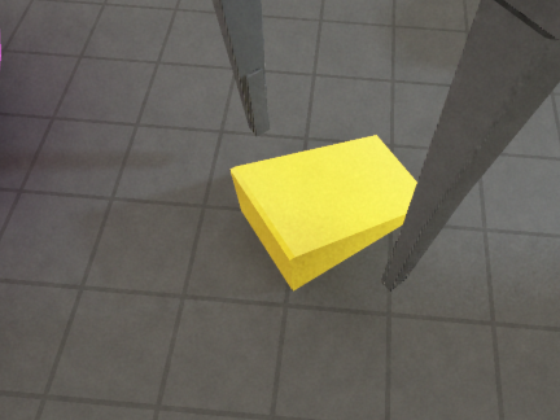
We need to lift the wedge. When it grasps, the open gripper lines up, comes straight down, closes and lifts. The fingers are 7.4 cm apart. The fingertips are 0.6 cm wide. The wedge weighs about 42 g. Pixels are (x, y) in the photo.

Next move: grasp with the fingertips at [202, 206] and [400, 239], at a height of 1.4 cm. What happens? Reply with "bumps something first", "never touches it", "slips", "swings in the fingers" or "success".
slips
